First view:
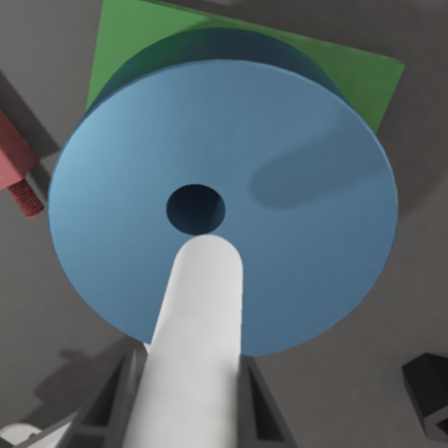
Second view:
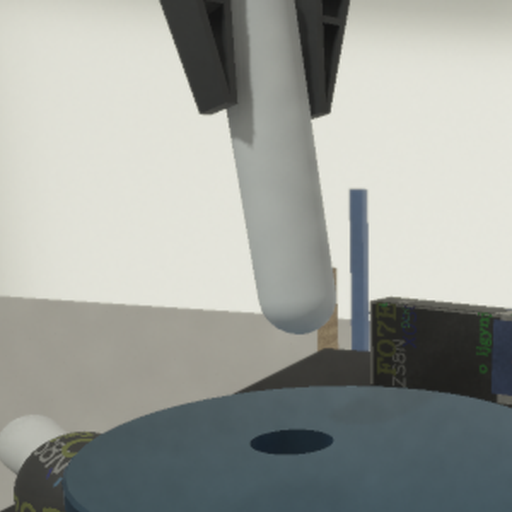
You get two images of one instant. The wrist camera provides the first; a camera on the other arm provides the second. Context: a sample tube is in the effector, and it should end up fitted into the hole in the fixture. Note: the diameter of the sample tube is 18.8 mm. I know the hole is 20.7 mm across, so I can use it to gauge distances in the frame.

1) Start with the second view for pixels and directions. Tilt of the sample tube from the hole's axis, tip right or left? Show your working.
Tip at (303, 333)
50 mm back along its center line: (270, 122)
If it were straight, that would be at (296, 121)
The difference has a component of 25.8 px left
At about 4.46 px/mm, that's 25.8 / 4.46 = 5.8 mm
Its tail end leans asin(5.8 / 50) = 7° that way, so its tip points right
Answer: Right
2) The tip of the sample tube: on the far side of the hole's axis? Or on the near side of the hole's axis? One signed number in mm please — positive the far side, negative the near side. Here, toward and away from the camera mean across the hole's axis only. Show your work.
The second view: tip at (303, 333), hole at (292, 441)
The first view: tip at (210, 252), hole at (195, 210)
Let g be the gap along the axis, d the offset away from the second view's camera, and s the offset to the right in the second view
s ≈ 3.7 mm
In the second view it looks 27.1 mm out along the axis: 0.95 g + 0.31 d = 27.1
In the first view it looks 12.0 mm out along the axis: 0.51 g - 0.78 d + 0.36 s = 12.0
Solving: g = 27.2 mm, d = 4.1 mm
Answer: 4.1
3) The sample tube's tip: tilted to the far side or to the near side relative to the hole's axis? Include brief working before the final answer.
If it were straight, the sample tube would be seen about 80° from end-on
It's seen about 83° from end-on
Its tail end leans 83 - 80 = 3° to the far side, so its tip points to the near side
Answer: Near side
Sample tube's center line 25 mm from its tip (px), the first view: (202, 303)
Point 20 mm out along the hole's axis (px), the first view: (193, 243)
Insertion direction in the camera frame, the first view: [0.07, -0.41, 0.91]
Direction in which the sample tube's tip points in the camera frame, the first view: [0.15, -0.32, 0.94]
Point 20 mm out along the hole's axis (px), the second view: (289, 365)
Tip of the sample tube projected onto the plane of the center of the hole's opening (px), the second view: (306, 435)
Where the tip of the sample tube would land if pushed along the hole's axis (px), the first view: (210, 205)
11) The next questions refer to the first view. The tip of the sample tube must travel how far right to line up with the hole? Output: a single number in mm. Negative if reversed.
-5.1
